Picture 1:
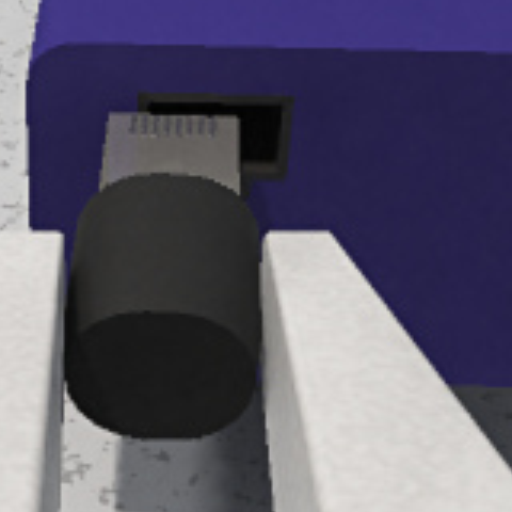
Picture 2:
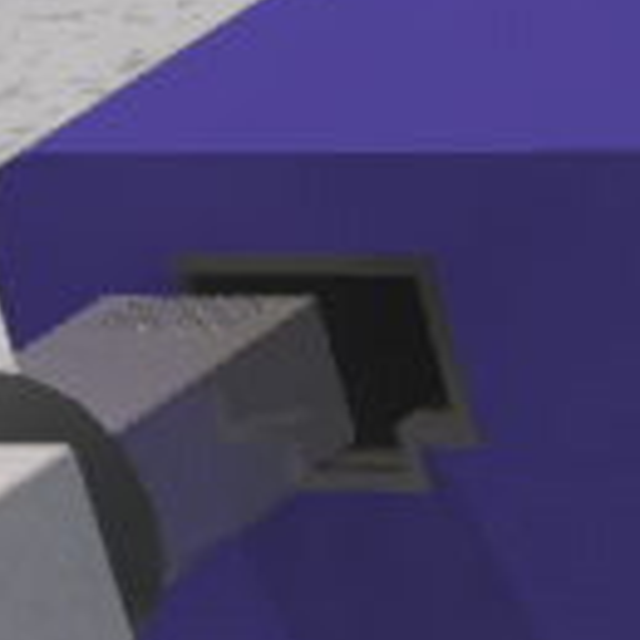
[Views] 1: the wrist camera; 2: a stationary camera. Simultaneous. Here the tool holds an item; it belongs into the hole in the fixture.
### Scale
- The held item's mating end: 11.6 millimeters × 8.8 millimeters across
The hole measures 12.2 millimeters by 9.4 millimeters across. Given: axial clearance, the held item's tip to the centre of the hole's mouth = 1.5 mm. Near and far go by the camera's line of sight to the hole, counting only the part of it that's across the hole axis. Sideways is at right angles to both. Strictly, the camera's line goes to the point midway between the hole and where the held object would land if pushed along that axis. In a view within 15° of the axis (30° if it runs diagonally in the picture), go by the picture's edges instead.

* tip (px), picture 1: [172, 145]
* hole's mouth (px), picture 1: [213, 137]
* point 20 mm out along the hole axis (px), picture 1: [219, 262]
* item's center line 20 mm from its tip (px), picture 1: [165, 272]
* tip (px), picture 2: [234, 364]
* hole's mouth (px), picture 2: [322, 349]
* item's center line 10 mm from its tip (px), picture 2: [95, 458]
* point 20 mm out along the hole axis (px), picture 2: [53, 541]
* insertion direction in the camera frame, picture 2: [0.39, -0.49, 0.78]
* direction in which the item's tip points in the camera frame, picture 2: [0.42, -0.48, 0.77]
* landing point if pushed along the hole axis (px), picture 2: [253, 350]
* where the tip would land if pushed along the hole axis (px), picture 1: [172, 137]
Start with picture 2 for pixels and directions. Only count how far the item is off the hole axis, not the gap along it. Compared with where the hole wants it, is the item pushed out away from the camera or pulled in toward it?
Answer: Pushed out
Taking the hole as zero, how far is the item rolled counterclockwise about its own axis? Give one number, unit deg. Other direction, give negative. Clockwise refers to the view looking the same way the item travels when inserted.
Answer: 1
